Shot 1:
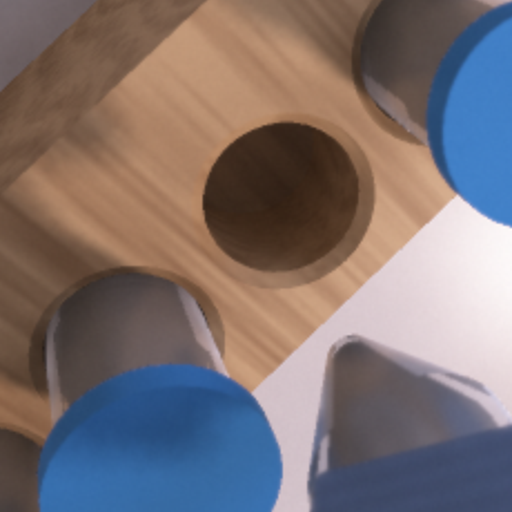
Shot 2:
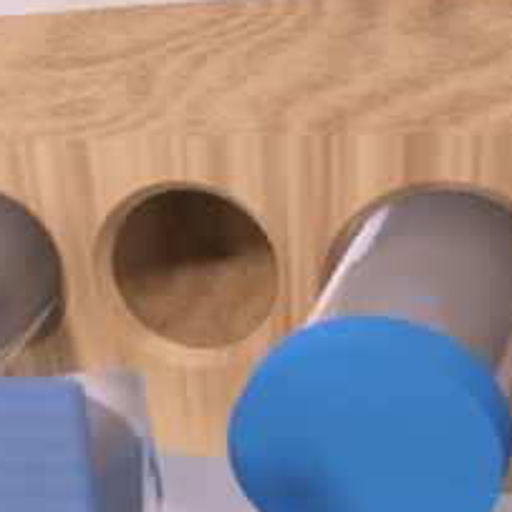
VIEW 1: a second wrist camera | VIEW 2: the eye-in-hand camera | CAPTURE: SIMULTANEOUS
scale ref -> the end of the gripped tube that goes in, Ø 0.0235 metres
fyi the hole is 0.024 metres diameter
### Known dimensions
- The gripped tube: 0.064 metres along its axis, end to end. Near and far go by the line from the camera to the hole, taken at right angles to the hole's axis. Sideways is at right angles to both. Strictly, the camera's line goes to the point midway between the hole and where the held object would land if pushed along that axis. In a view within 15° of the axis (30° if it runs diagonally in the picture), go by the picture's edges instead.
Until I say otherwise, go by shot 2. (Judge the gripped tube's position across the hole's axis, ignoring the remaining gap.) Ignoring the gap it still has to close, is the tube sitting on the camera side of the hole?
Yes
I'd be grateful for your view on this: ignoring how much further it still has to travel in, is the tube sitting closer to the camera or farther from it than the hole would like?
closer
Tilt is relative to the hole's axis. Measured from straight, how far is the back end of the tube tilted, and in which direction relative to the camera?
7°, toward the camera
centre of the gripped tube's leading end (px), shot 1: (349, 354)
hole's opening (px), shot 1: (286, 203)
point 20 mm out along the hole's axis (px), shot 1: (323, 254)
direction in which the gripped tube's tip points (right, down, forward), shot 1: [-0.42, -0.48, 0.77]
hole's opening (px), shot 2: (187, 279)
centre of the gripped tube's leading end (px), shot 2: (123, 390)
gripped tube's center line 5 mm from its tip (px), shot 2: (108, 411)
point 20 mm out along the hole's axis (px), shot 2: (131, 357)
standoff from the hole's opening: 3.45 cm
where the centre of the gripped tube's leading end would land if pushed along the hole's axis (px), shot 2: (224, 246)
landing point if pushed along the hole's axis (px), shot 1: (282, 250)
